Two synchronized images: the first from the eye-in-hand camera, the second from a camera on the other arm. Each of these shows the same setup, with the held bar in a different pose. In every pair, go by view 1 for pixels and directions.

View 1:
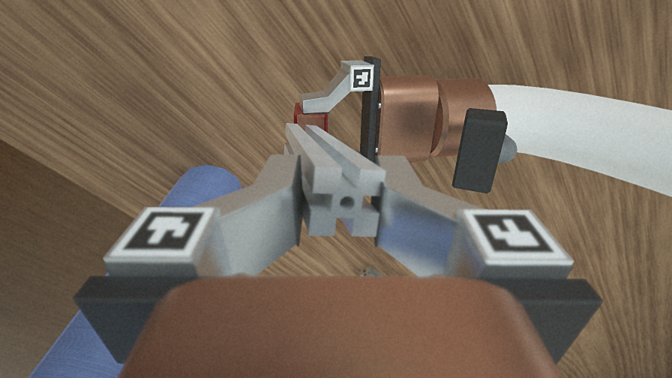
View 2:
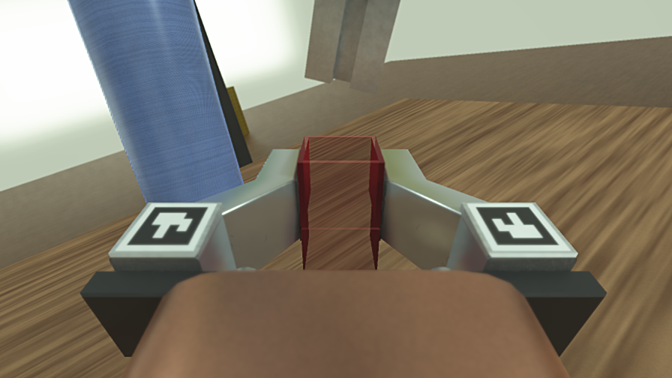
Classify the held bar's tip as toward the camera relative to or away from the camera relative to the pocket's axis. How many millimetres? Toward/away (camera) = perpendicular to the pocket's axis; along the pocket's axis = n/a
Toward, 0.8 mm
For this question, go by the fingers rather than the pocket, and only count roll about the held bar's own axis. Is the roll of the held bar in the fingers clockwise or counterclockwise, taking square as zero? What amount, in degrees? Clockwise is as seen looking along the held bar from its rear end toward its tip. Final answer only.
Clockwise, 6°
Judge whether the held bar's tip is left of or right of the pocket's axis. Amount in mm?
Left, 7.5 mm
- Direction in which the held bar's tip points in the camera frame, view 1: [-0.21, -0.28, 0.94]

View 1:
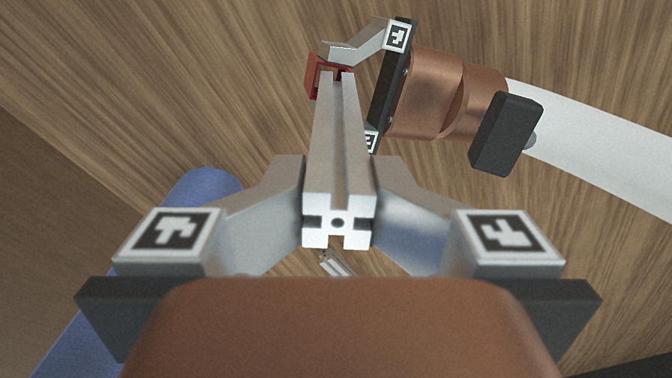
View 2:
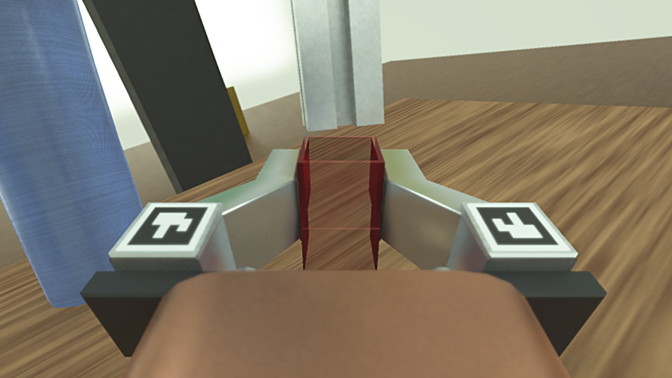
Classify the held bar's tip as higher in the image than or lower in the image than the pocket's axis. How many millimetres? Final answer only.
Lower, 0.6 mm
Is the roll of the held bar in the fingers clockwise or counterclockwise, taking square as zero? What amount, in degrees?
Clockwise, 3°
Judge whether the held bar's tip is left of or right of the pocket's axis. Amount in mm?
Right, 1.8 mm
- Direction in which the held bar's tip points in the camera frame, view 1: [0.00, -0.56, 0.83]

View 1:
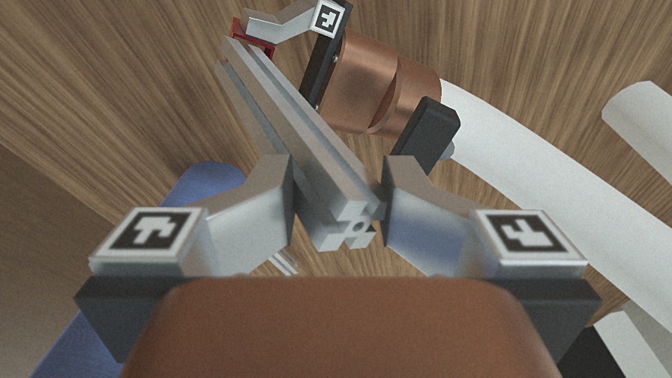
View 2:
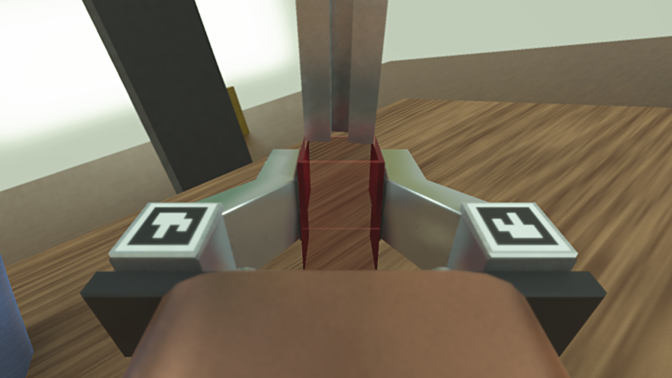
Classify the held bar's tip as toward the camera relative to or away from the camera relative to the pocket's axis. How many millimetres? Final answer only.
Toward, 2.0 mm
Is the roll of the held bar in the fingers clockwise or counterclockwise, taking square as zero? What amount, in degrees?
Clockwise, 29°
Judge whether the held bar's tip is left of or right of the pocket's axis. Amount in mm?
Left, 6.5 mm
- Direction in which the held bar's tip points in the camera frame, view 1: [-0.47, -0.63, 0.62]
